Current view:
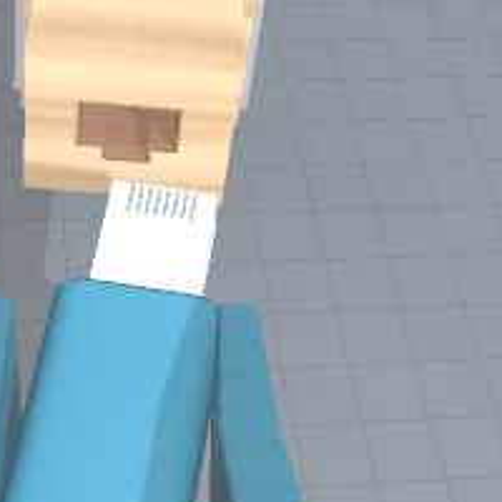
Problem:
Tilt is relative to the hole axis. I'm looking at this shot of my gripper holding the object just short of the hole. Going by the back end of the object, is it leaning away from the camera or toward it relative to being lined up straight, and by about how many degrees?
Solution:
Away from the camera, 8°

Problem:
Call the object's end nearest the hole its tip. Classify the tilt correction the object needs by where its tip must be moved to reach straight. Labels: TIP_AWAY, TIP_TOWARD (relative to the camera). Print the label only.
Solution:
TIP_AWAY

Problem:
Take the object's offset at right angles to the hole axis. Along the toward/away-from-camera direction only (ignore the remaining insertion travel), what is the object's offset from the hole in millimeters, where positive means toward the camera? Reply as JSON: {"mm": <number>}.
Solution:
{"mm": 5}

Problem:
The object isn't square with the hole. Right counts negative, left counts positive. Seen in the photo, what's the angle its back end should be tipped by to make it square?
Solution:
-7°

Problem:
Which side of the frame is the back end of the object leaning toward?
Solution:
Left

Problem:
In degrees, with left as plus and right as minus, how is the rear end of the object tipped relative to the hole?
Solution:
+7°

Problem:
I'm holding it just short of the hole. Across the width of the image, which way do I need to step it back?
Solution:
To the left.

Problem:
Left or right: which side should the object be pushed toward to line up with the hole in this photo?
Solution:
left

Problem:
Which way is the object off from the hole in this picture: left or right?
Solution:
right

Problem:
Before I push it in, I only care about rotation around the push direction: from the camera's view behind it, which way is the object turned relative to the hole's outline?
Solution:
Counterclockwise

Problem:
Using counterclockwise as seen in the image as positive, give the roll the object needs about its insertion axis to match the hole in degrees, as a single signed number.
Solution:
-4
